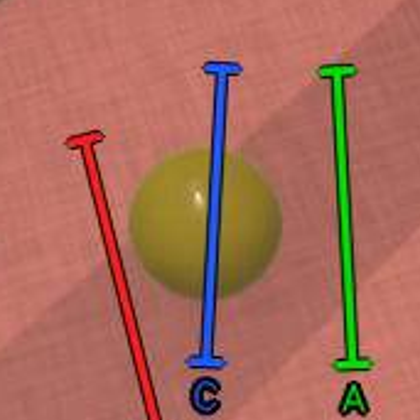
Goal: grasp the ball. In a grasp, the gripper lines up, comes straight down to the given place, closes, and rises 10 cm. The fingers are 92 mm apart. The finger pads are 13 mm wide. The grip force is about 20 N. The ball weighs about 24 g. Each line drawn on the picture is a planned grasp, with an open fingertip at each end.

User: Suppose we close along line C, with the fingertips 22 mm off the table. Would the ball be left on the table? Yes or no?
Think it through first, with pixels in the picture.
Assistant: Open fingertips: (206, 362) and (222, 68)
Way in: clear.
The fingers overlap it by 20 mm from their tips.
Width at the pads: 42 mm
Once gripped, the pads press on it about 10° from head-on.
Weight: about 24 g
Center of mass: (206, 224), 2 mm horizontally from the middle of where it's gripped
The pads can hold that.
Answer: No
